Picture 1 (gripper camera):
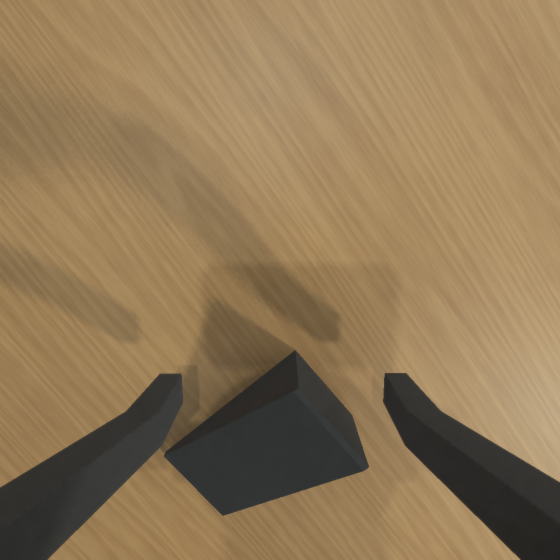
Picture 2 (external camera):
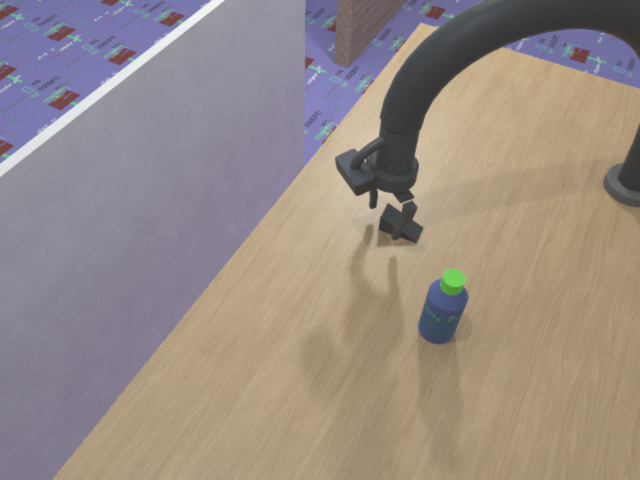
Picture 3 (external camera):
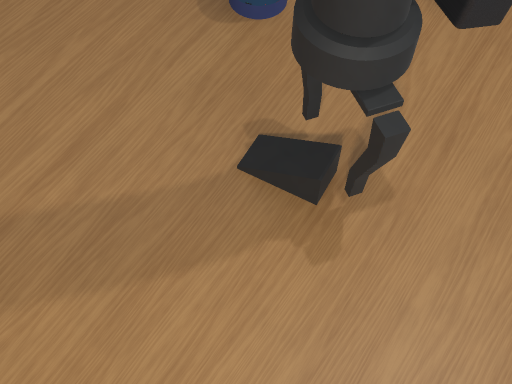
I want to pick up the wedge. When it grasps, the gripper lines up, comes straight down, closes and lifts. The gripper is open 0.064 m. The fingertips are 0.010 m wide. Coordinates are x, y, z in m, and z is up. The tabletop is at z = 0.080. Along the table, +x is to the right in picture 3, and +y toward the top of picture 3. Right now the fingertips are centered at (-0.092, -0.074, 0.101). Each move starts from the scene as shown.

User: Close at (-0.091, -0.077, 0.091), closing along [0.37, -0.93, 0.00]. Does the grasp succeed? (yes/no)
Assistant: no

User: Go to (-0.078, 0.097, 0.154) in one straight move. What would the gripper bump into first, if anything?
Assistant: Nothing
